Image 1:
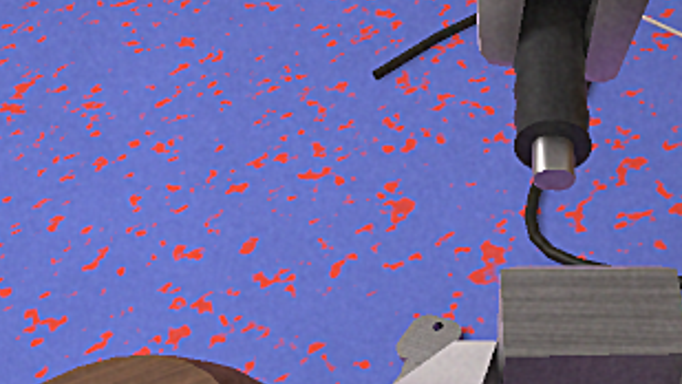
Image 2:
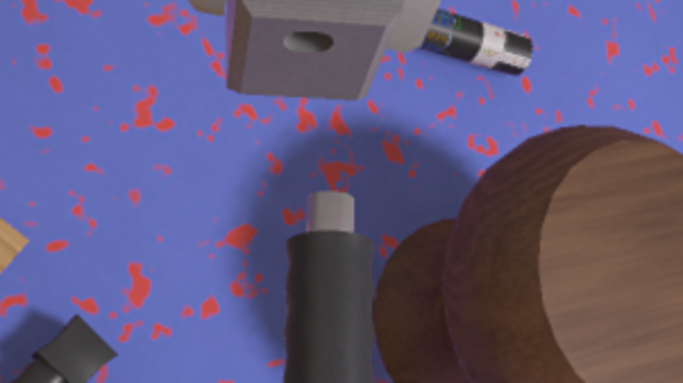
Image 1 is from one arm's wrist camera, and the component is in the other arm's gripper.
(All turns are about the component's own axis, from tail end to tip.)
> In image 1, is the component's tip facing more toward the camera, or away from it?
Toward
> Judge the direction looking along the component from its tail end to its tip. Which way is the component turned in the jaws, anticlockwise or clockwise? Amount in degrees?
Clockwise, 8°
